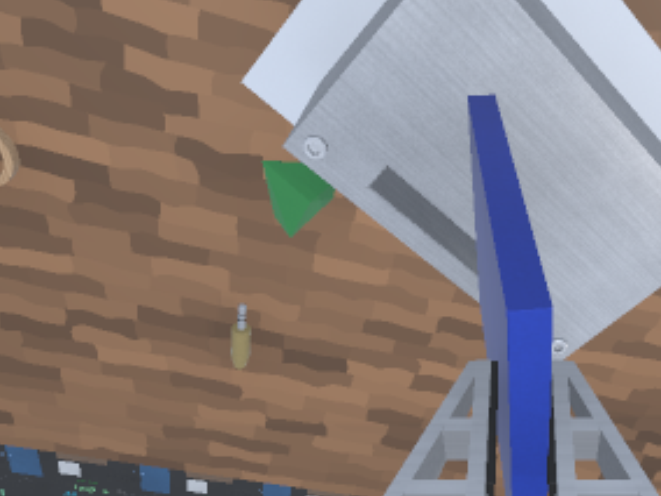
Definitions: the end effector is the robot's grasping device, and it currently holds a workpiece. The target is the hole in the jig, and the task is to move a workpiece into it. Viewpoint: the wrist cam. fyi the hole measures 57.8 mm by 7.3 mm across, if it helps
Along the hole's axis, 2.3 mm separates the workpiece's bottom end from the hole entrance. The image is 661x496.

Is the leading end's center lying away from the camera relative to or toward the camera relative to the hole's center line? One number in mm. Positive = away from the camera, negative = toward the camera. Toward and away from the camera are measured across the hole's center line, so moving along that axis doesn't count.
-13.0
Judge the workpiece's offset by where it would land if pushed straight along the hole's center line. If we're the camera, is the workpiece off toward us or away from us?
toward us
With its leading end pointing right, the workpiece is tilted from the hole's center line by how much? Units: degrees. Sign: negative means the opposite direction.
-4
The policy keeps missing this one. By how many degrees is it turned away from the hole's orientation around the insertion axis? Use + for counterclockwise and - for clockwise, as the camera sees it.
-43°
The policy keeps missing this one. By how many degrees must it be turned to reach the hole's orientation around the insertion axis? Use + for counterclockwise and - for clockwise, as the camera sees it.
43°
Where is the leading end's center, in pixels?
(486, 209)
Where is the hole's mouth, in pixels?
(464, 249)
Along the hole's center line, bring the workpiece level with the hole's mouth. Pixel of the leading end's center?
(486, 205)
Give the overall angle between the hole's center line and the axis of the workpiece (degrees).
5
